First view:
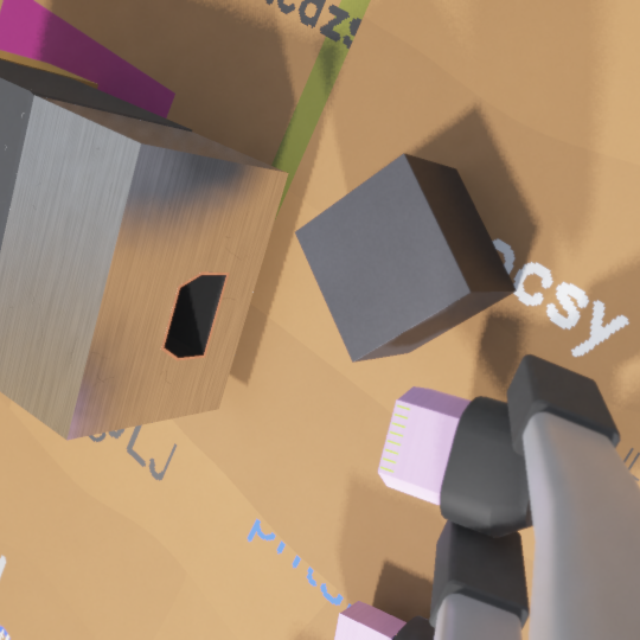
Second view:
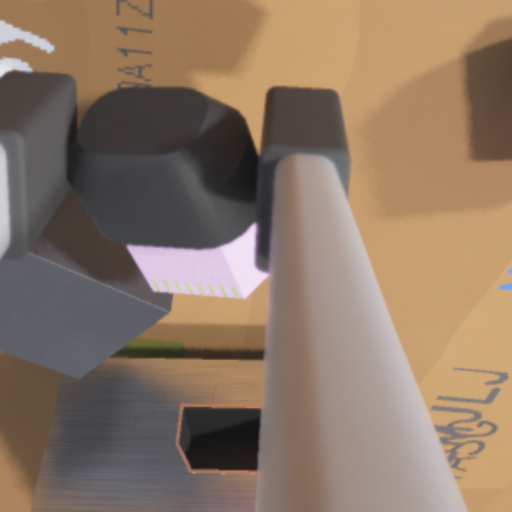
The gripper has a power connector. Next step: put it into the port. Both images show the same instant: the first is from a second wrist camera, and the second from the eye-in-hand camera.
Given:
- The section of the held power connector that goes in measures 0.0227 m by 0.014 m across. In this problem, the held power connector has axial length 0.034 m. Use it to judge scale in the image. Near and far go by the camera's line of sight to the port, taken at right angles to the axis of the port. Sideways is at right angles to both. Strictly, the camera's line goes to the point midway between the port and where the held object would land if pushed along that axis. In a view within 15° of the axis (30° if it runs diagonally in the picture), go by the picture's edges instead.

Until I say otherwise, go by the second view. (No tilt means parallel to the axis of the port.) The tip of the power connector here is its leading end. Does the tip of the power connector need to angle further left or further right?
Further left

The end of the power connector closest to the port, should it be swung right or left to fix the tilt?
It should be swung left.

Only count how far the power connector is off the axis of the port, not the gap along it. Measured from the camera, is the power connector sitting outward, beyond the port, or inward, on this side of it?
Outward

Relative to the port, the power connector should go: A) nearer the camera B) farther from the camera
A

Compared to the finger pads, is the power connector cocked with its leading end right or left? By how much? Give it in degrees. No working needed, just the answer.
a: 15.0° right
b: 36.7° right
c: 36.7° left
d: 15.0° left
a

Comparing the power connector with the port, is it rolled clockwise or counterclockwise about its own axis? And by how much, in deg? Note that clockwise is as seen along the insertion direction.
11.0° clockwise

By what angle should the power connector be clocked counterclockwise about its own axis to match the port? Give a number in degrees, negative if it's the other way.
11.0

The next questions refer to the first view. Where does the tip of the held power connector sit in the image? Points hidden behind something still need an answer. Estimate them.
(402, 435)

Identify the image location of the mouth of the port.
(194, 316)

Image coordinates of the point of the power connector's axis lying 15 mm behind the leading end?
(461, 455)

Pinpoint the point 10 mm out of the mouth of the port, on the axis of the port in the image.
(221, 332)

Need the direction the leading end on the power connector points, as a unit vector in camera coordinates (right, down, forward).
[-0.88, -0.21, 0.43]

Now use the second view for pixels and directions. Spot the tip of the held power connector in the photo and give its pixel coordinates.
(210, 259)

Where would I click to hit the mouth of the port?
(231, 438)

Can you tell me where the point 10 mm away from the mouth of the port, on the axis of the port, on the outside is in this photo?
(228, 418)

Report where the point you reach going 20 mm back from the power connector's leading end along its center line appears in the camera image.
(173, 184)

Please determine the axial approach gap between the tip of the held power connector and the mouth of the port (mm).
65.9

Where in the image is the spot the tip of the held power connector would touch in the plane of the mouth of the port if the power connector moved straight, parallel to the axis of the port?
(236, 430)

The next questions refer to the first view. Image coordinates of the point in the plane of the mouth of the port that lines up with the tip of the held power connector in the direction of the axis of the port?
(198, 319)

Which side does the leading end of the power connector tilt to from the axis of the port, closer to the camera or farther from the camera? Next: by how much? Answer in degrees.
4.9° farther
